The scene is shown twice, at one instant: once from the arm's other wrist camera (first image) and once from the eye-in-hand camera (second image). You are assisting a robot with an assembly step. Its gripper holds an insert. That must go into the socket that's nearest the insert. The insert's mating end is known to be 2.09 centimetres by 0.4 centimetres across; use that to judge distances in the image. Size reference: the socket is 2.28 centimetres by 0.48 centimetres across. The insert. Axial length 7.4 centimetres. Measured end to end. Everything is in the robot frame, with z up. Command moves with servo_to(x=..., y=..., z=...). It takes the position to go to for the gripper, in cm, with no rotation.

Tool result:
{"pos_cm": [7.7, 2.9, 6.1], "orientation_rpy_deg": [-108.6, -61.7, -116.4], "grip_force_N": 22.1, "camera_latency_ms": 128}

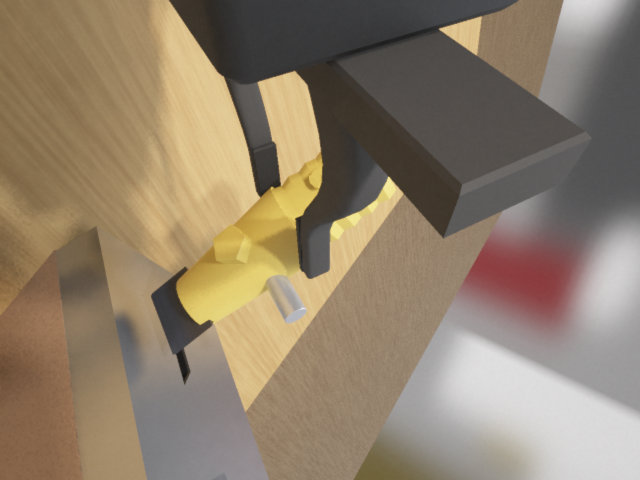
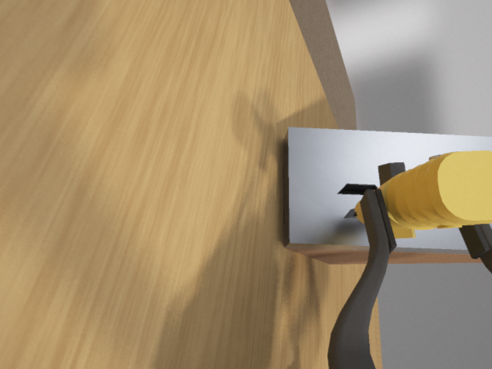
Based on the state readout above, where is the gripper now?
[7.7, 2.9, 6.1]
